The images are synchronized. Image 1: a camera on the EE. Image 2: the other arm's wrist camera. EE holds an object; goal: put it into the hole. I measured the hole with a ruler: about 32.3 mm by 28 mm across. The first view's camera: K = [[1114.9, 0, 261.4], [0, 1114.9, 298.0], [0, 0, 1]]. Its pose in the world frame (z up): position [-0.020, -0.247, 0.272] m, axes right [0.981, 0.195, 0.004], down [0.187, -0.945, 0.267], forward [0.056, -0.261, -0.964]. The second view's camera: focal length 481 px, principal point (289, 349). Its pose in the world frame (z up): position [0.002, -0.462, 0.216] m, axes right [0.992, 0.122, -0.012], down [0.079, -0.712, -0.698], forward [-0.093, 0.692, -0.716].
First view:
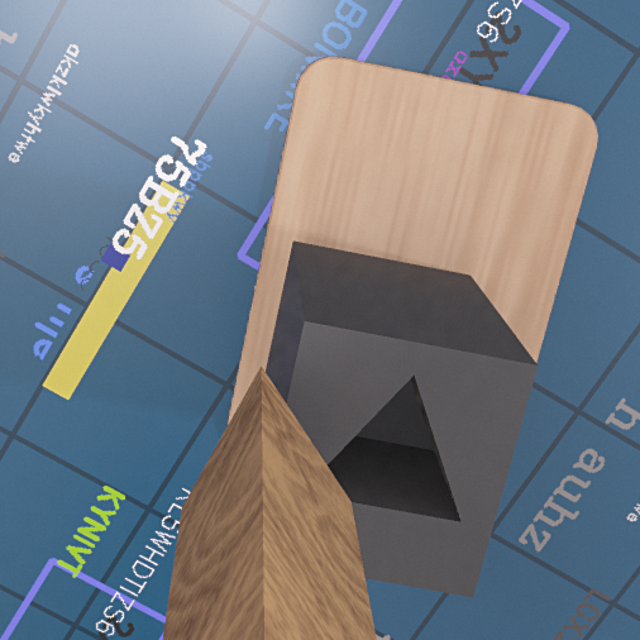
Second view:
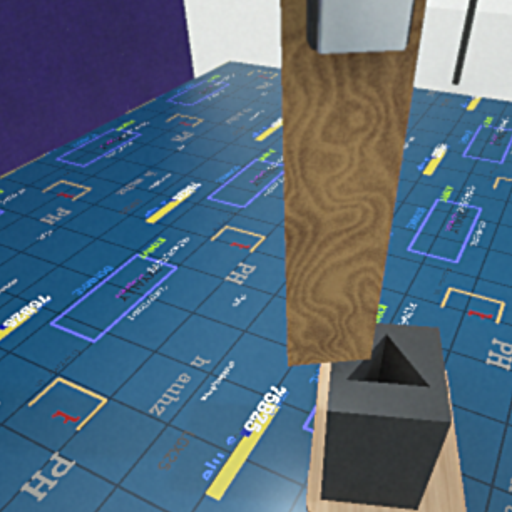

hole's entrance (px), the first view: (391, 464)
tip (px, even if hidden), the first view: (264, 456)
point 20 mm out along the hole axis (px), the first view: (405, 511)
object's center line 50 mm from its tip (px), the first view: (267, 598)
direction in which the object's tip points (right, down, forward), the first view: [0.00, -0.27, 0.96]
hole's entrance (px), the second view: (387, 365)
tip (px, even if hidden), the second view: (325, 347)
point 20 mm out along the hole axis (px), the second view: (394, 329)
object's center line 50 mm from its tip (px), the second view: (331, 237)
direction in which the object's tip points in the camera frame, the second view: [0.01, 0.70, 0.72]
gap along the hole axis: 7.5 mm
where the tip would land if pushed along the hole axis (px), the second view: (324, 360)
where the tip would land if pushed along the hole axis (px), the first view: (264, 441)
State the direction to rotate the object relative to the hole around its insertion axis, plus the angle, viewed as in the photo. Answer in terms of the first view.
clockwise, 13°
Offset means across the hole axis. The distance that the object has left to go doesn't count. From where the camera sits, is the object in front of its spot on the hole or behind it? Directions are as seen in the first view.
in front
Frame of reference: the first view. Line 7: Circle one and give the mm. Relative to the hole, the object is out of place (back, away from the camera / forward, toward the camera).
Forward, toward the camera, 8.7 mm
